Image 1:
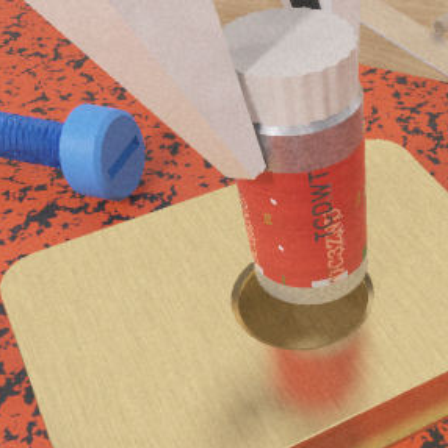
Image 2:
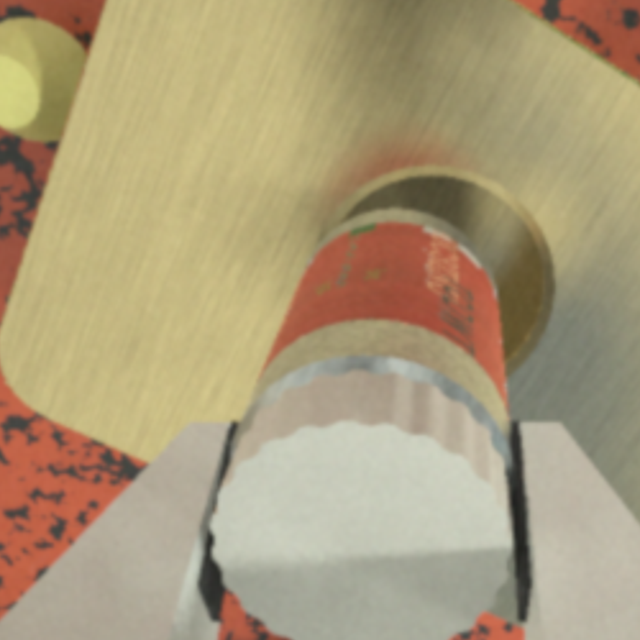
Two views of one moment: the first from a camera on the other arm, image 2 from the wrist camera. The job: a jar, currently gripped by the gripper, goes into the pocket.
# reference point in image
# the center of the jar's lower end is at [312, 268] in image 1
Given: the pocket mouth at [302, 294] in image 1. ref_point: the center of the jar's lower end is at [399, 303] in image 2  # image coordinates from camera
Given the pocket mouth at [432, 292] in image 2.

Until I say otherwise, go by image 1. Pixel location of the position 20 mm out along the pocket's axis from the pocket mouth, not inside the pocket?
[297, 250]
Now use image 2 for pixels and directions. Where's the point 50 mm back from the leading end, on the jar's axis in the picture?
[378, 441]
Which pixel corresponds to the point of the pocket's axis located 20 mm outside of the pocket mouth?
[431, 330]
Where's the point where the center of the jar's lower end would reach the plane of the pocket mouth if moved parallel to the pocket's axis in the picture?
[400, 291]
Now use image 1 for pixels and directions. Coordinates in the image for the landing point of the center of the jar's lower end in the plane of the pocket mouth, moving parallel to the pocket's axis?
[313, 282]
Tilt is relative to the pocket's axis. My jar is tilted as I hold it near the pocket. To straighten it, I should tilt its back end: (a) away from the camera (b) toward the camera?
b
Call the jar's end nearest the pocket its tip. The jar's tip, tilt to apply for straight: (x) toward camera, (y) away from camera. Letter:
y
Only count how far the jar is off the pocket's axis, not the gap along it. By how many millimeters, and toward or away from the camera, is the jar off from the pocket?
5 mm away from the camera.
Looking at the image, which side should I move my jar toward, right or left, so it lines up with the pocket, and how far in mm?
Left, 4 mm
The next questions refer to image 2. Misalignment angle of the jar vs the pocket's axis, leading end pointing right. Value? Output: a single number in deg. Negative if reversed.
1
